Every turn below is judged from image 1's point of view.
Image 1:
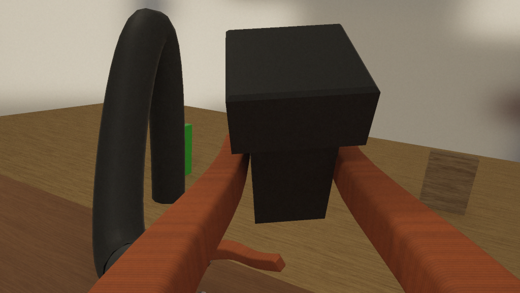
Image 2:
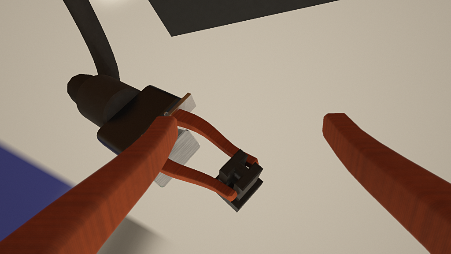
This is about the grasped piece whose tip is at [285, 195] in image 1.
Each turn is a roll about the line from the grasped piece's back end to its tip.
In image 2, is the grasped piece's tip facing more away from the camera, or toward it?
Toward
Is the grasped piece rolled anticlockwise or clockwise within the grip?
Anticlockwise
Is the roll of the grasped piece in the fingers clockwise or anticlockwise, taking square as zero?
Anticlockwise
